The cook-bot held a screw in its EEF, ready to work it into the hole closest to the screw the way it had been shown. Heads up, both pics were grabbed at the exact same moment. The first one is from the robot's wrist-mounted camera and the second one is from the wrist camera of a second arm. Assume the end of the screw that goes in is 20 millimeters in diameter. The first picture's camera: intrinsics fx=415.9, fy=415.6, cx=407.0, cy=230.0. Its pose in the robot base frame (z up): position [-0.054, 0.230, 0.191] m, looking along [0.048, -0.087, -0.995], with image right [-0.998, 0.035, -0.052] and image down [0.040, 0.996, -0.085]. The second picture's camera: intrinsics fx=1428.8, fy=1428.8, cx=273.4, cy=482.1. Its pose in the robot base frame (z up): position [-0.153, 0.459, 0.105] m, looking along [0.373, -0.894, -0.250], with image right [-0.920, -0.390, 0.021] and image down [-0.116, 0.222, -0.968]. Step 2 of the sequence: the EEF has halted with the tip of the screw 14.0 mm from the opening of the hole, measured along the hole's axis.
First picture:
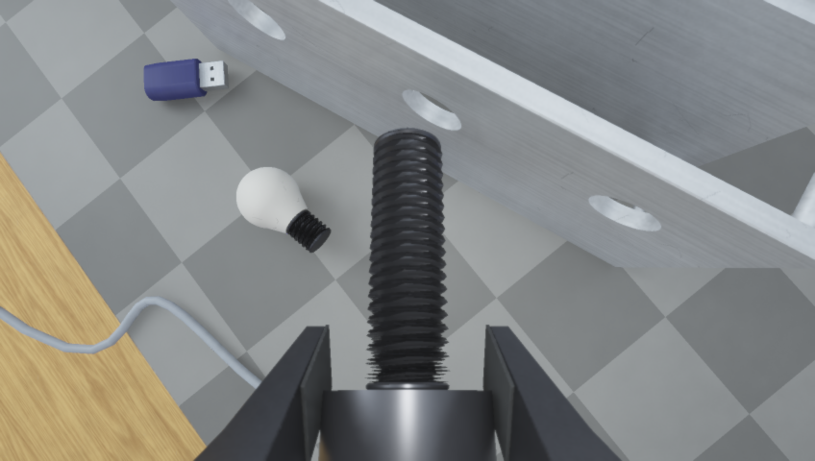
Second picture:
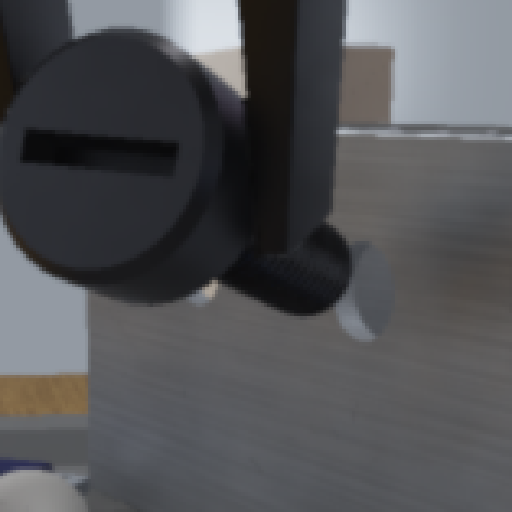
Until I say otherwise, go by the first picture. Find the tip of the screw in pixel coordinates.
[407, 146]
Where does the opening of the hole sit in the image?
[431, 111]
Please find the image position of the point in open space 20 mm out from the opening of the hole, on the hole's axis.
[398, 168]
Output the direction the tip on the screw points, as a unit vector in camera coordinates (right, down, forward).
[0.00, -0.93, 0.37]
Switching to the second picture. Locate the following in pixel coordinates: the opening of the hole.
[362, 291]
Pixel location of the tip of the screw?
[308, 269]
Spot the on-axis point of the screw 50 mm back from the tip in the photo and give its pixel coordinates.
[198, 208]
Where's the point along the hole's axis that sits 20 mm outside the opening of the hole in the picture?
[282, 296]
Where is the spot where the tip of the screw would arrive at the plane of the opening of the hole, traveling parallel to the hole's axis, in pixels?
[363, 266]
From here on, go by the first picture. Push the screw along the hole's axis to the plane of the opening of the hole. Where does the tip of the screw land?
[431, 104]
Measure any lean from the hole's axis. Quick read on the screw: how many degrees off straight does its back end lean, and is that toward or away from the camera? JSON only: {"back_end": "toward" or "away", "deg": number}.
{"back_end": "toward", "deg": 24}
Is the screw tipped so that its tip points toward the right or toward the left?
Its tip points toward the left.
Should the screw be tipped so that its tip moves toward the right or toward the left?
Its tip should move toward the right.
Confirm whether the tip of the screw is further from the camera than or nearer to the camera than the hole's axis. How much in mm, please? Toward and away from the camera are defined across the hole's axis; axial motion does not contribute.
nearer, 4.9 mm
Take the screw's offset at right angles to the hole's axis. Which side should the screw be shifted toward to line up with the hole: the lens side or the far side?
the far side
